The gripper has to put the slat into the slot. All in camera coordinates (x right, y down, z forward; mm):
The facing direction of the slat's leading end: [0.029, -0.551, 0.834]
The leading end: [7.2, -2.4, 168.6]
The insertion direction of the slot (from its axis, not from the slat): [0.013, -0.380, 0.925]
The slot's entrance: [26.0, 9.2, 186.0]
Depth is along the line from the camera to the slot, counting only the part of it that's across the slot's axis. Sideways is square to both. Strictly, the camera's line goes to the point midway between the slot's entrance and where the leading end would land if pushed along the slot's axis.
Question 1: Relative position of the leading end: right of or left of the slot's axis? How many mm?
15 mm left
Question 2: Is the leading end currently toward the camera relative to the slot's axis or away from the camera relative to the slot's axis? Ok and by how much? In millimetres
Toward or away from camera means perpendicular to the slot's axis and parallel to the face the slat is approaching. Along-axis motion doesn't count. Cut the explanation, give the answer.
21 mm toward
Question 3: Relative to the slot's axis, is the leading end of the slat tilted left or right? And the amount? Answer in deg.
3 degrees right
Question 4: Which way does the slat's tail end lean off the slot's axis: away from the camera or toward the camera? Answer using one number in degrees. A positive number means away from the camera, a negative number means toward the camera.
11
